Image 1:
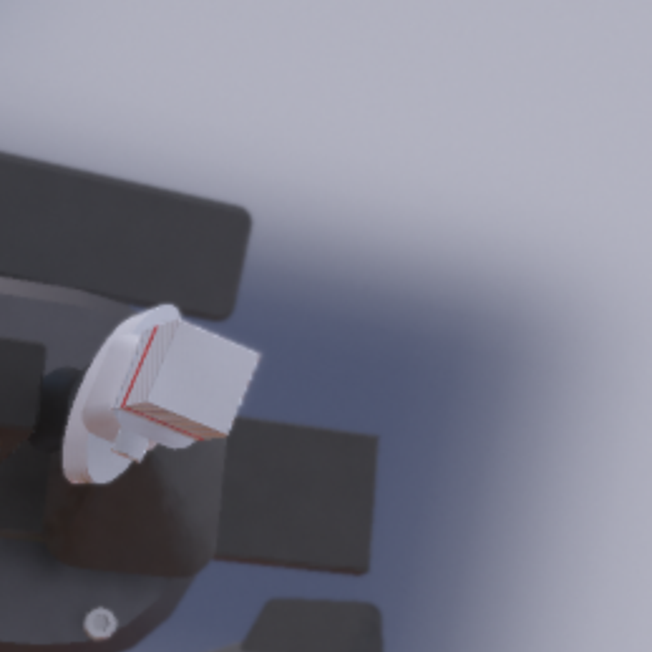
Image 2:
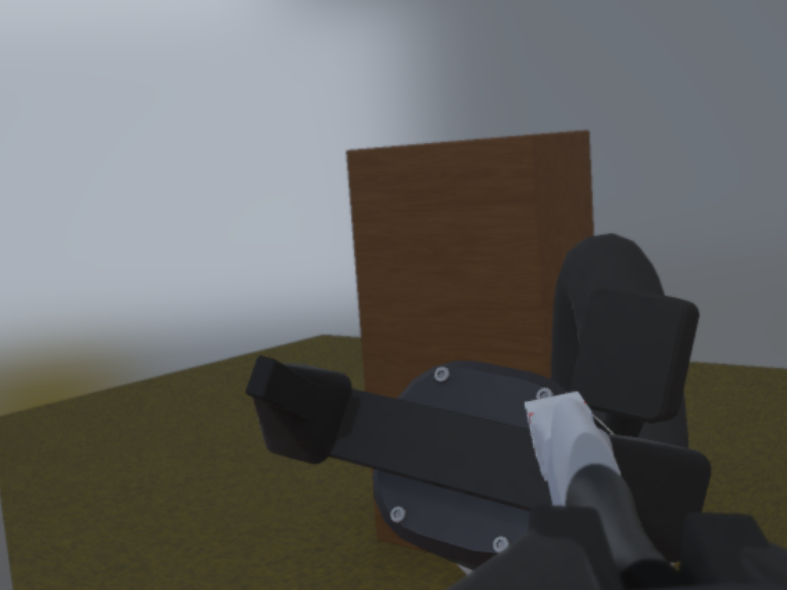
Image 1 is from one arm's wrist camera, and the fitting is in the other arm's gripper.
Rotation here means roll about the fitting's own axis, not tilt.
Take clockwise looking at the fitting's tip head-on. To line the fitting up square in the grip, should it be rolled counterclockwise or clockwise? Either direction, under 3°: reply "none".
Counterclockwise

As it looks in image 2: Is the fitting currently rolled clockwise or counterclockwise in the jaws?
Counterclockwise

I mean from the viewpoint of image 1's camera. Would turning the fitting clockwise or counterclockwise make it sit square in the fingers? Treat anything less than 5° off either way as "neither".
Counterclockwise

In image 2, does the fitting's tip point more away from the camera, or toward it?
Away
